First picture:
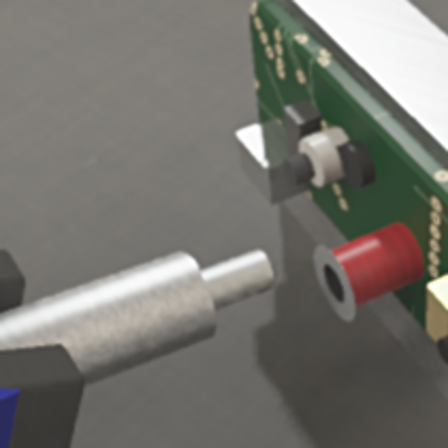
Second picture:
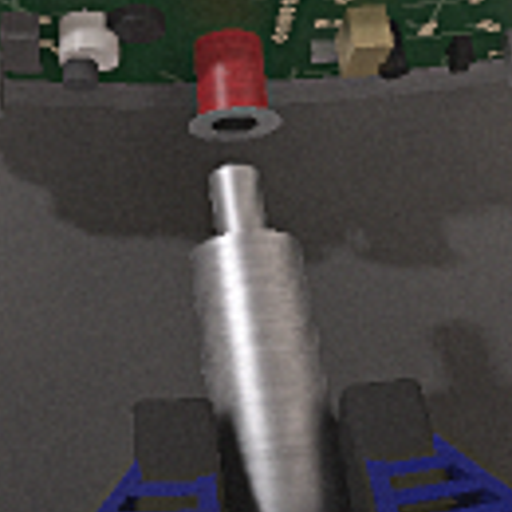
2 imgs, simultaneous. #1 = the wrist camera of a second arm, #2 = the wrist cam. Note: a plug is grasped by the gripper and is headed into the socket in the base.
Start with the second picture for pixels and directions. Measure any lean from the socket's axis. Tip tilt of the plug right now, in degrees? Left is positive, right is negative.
+2.8°
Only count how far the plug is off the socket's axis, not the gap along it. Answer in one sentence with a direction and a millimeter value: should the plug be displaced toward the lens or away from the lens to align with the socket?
It should be displaced 7 mm away from the lens.
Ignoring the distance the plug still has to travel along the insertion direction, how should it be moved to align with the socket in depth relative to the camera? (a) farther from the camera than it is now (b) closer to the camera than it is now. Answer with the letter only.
a
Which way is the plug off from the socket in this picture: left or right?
left
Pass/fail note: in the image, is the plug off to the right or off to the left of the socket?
Off to the left
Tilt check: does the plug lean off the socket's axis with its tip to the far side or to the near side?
far side
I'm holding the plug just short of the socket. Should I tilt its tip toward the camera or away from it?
Toward the camera.
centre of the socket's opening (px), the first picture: (334, 283)
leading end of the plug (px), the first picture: (268, 268)
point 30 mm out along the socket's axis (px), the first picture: (134, 371)
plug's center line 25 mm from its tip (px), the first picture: (92, 332)
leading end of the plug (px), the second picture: (232, 170)
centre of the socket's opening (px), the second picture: (234, 124)
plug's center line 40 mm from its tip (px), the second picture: (283, 488)
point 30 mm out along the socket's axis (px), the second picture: (255, 345)
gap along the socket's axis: 9 mm
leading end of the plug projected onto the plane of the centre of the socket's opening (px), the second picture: (226, 104)
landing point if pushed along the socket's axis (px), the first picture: (327, 243)
